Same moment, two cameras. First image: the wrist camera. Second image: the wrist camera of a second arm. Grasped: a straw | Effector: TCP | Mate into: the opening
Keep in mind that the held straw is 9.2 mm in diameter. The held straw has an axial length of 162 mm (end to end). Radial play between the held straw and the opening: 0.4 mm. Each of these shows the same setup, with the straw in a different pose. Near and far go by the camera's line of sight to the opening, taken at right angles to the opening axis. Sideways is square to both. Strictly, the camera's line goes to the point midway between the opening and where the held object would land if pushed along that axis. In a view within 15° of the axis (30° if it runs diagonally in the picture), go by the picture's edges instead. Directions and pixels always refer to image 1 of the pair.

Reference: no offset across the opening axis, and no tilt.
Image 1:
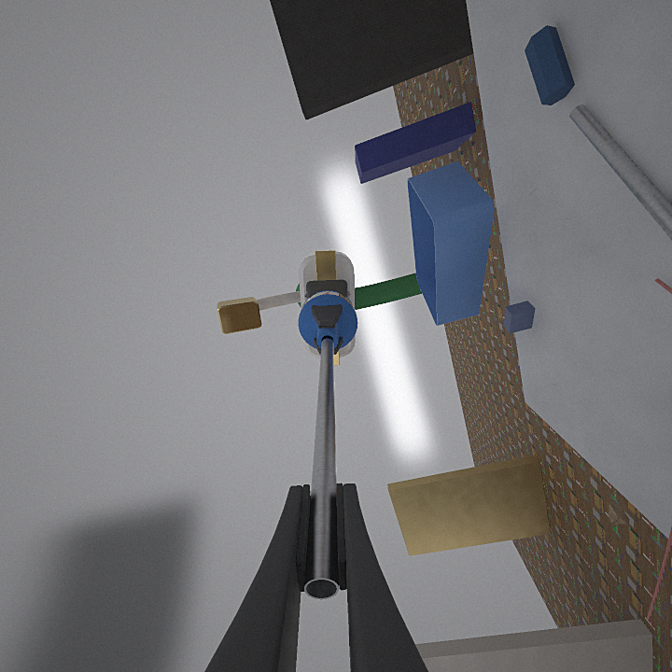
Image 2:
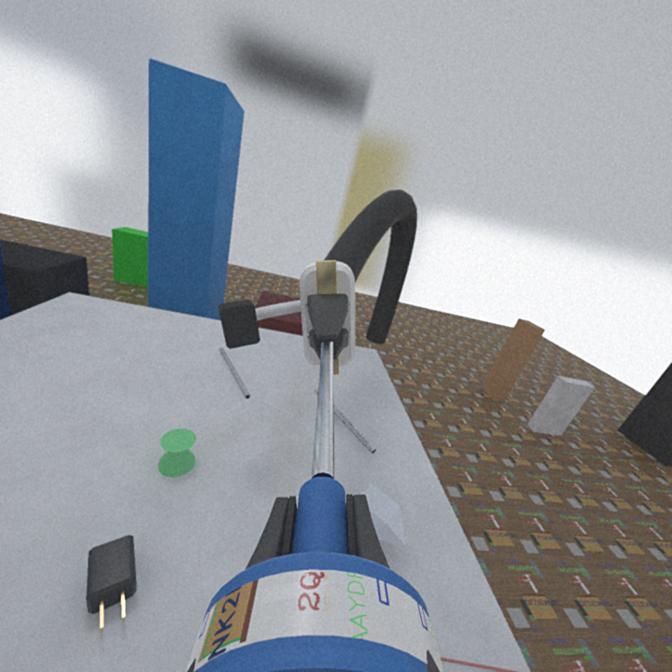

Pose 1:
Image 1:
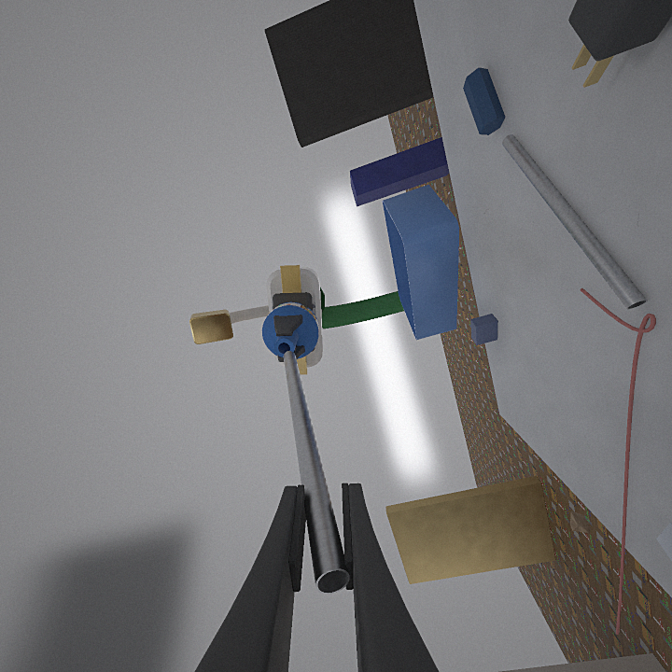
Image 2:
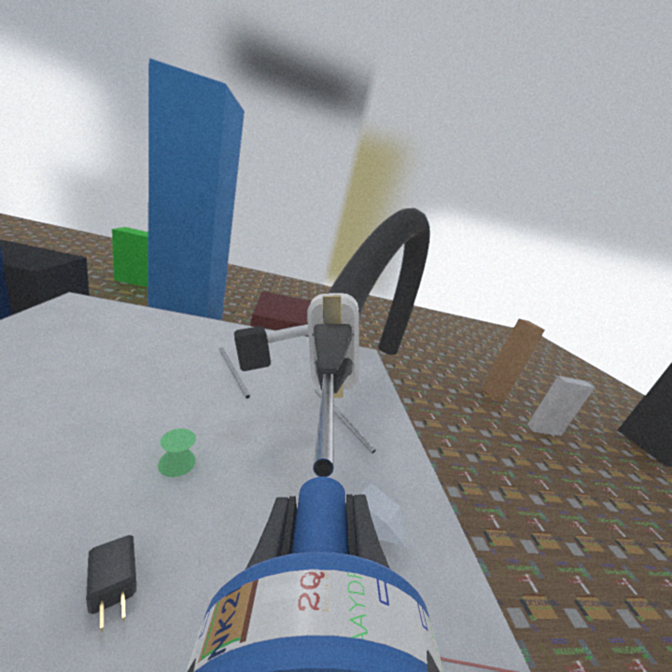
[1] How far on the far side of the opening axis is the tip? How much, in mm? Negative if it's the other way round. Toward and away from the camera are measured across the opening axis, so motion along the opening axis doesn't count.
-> -3.2
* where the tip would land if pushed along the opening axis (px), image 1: (292, 347)
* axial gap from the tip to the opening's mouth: 19.5 mm
